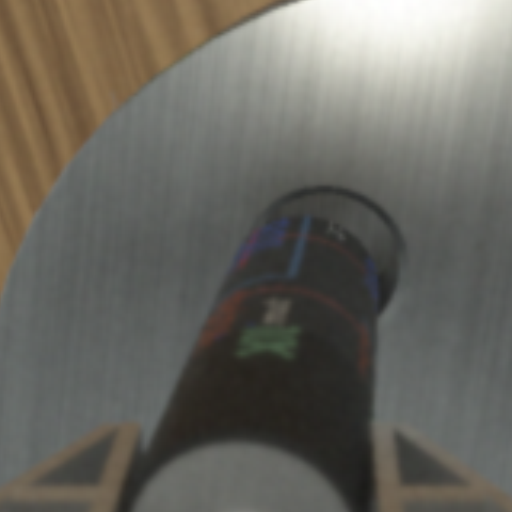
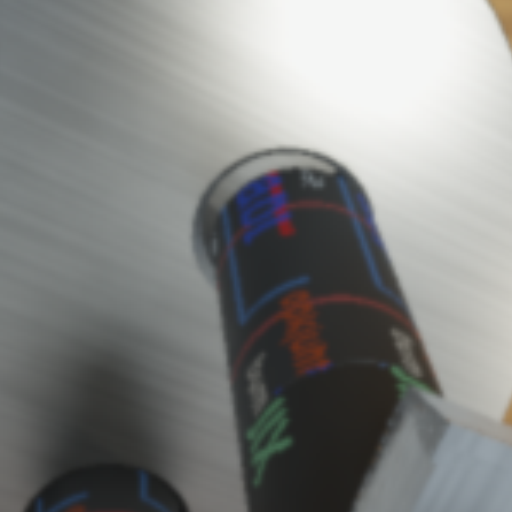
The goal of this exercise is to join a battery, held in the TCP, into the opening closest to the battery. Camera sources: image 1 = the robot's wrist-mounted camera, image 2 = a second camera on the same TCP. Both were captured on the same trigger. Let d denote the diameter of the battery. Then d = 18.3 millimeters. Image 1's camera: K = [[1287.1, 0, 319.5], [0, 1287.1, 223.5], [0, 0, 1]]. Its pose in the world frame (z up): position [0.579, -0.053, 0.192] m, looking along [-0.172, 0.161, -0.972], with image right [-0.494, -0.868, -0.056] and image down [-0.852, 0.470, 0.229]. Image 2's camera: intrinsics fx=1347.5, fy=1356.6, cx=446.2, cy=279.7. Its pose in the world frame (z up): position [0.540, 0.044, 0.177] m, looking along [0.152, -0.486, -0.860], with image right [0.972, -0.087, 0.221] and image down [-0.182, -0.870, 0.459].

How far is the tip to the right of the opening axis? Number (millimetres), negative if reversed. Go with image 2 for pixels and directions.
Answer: 0.8
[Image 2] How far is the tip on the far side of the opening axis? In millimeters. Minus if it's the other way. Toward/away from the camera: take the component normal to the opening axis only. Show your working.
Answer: Image 2: tip at (295, 242), opening at (284, 233)
Image 1: tip at (303, 288), opening at (324, 269)
Let g be the gap along the axis, d the offset away from image 2's camera, and s the offset to the right in image 2
s ≈ 0.8 mm
In image 2 it looks 1.2 mm out along the axis: 0.44 g + 0.9 d - 0.01 s = 1.2
In image 1 it looks 2.8 mm out along the axis: 0.27 g - 0.7 d - 0.67 s = 2.8
Solving: g = 7.0 mm, d = -2.1 mm
=> -2.1
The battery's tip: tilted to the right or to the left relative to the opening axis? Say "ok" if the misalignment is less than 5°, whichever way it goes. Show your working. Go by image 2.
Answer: Tip at (295, 242)
30 mm back along its center line: (332, 385)
If it were straight, that would be at (335, 386)
The difference has a component of 2.9 px to the left
At about 11.0 px/mm, that's 2.9 / 11.0 = 0.3 mm
Its tail end leans asin(0.3 / 30) = 1° that way, so its tip points to the right
=> ok
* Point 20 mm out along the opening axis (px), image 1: (314, 316)
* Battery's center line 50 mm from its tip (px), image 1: (262, 462)
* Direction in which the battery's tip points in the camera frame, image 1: [0.06, -0.24, 0.97]
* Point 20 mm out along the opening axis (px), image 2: (307, 317)
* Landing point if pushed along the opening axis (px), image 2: (287, 215)
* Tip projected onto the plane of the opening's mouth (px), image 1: (307, 273)
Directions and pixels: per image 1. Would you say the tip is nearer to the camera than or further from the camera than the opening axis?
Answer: Further
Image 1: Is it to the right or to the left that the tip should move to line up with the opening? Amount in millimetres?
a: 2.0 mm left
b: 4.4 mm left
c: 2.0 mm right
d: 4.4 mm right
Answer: c
